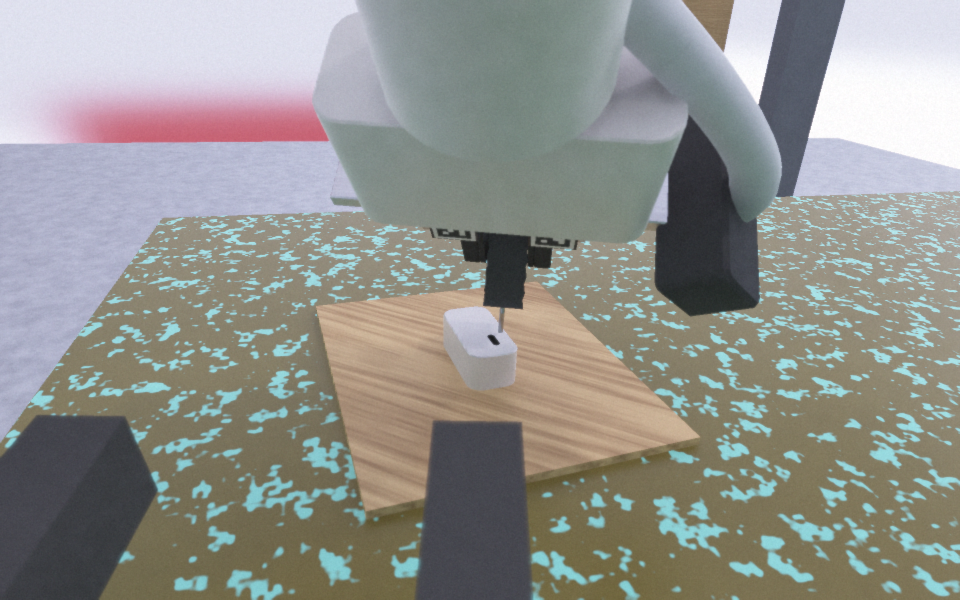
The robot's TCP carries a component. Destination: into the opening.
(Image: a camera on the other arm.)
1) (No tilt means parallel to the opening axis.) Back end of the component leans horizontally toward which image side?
Right
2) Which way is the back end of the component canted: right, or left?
It's canted right.
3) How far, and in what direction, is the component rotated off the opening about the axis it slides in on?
22 degrees clockwise
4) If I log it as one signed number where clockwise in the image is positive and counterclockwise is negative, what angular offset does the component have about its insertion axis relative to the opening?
22°
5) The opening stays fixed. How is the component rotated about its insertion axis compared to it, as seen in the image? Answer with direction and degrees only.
clockwise 22 degrees
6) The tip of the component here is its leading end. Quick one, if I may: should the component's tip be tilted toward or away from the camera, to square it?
Away
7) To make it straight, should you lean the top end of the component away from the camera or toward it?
toward
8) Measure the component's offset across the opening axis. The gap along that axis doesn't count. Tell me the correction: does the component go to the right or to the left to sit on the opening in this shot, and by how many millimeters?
To the left, 2.7 millimeters
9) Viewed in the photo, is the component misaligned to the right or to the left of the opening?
Right
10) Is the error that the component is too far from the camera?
Yes
